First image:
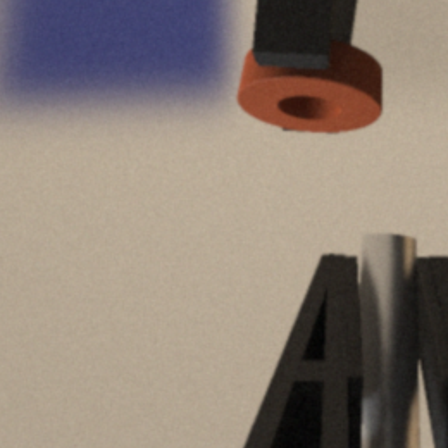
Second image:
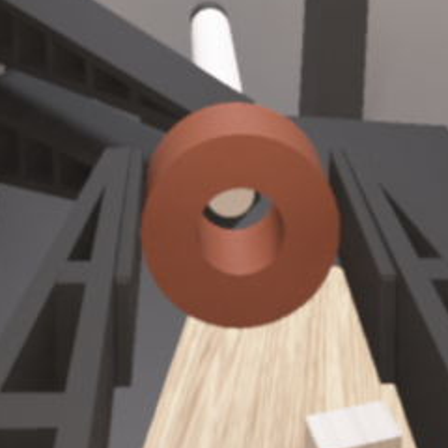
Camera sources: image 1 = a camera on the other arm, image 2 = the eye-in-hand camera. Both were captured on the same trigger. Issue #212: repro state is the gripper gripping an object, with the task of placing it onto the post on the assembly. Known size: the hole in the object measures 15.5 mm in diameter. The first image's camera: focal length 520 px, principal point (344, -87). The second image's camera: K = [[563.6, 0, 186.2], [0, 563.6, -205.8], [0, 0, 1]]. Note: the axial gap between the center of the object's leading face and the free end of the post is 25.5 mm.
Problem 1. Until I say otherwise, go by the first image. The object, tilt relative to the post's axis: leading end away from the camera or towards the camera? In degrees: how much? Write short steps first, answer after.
Leading end at (309, 108)
10 mm back along its center line: (313, 68)
If it were straight, that would be at (313, 68)
The difference has a component of 0.1 px away from the camera
At about 1.67 px/mm, that's 0.1 / 1.67 = 0.1 mm
Its rear end leans asin(0.1 / 10) = 1° that way, so its leading end points towards the camera
Answer: 1° towards

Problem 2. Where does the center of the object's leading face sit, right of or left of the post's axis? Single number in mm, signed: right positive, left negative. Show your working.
Leading end at (309, 108), post at (389, 238)
Gap along the axis ≈ 25.5 mm
Pushed straight on, it lands at (295, 230)
Its miss has a component of 94.0 px left
Scale that way ≈ 4.8 px/mm
Offset = 94.0 / 4.8 = 19.6 mm
Answer: -19.6

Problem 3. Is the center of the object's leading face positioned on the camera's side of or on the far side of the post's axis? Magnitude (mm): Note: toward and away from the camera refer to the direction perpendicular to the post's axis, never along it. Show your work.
The first image: leading end at (309, 108), post at (389, 238)
The second image: leading end at (234, 191), post at (230, 193)
Let g be the gap along the axis, d the offset away from the first image's camera, and s the offset to the right in the first image
s ≈ -19.6 mm
In the first image it looks 25.5 mm out along the axis: 0.99 g - 0.15 d - 0.01 s = 25.5
In the second image it looks 1.0 mm across the axis (right is positive): 1.0 d - 0.07 s = 1.0
Solving: g = 25.5 mm, d = -0.4 mm
Answer: 0.4 mm to the camera's side
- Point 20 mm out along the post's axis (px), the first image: (390, 138)
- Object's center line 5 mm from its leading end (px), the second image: (237, 210)
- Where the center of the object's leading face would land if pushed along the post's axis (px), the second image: (224, 113)
